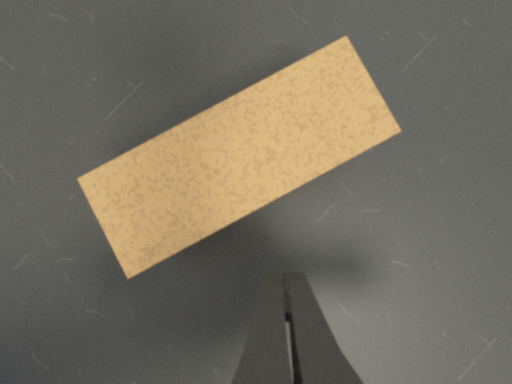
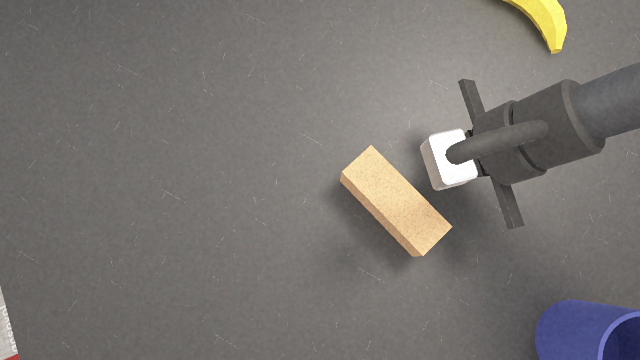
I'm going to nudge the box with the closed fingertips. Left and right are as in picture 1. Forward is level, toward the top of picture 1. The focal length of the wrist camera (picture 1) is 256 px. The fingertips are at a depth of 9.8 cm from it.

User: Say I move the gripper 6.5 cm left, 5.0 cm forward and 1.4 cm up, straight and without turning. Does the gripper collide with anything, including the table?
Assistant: Yes.

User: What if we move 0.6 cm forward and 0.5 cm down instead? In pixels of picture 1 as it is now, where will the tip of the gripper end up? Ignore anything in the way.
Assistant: (282, 256)

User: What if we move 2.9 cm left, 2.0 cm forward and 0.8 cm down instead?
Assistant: (210, 221)

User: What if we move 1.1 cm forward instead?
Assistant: (282, 247)
